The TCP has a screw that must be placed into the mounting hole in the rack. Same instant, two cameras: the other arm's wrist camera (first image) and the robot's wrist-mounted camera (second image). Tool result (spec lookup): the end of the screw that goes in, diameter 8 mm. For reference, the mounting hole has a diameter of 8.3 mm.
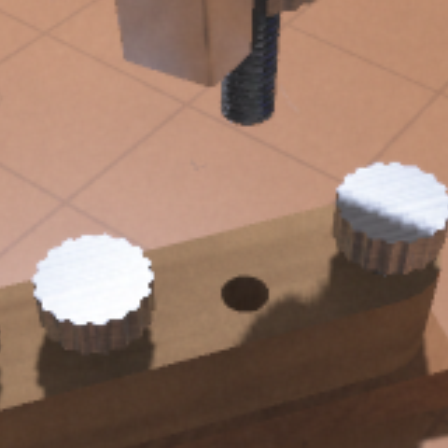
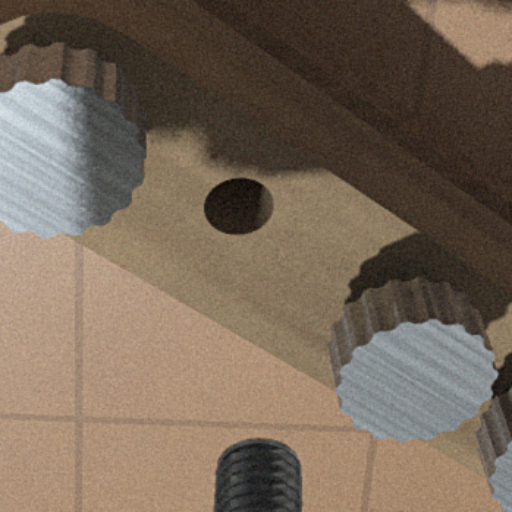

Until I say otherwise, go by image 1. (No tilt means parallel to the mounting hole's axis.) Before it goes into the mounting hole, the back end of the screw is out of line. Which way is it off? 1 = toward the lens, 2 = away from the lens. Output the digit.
2

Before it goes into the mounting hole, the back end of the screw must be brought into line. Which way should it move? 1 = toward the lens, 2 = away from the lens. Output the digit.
1

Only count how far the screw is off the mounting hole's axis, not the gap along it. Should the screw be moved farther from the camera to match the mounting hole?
No

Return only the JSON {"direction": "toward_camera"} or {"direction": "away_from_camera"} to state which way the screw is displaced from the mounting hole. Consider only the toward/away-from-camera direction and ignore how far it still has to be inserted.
{"direction": "away_from_camera"}

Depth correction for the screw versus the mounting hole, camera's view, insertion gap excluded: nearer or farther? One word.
nearer
